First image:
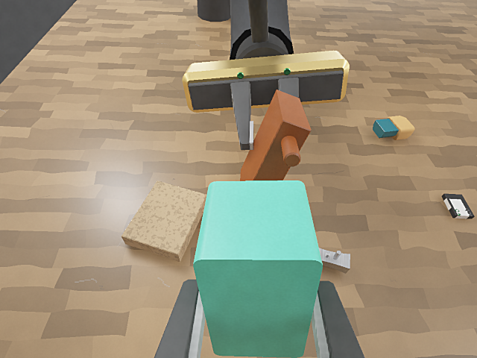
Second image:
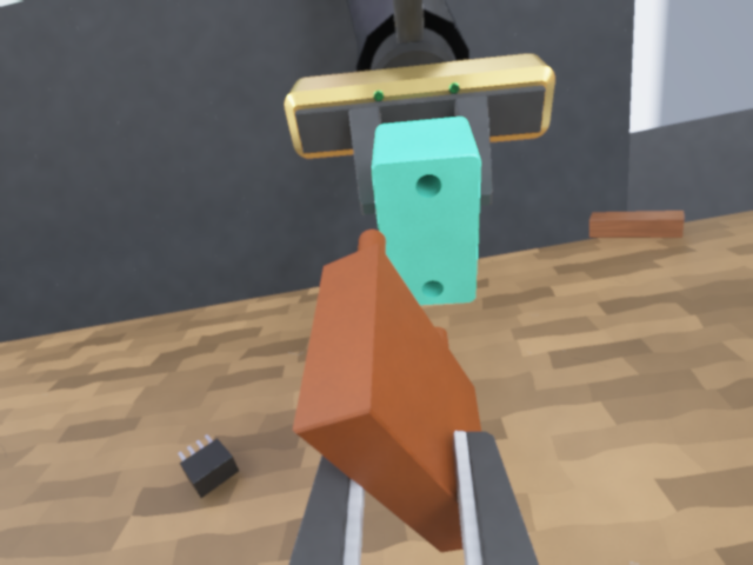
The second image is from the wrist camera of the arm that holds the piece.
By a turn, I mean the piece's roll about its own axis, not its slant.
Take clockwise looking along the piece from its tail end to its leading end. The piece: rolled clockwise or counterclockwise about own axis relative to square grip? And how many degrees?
25° counterclockwise
